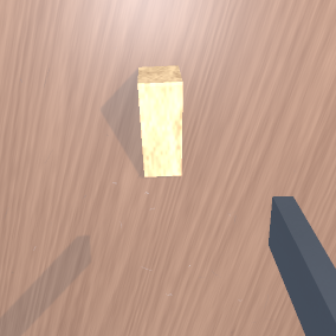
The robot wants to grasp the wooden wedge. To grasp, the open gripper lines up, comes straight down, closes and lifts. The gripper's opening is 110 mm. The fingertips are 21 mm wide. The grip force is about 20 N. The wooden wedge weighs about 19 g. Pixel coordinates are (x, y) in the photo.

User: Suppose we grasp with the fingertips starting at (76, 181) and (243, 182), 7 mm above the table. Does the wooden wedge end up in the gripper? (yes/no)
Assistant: no
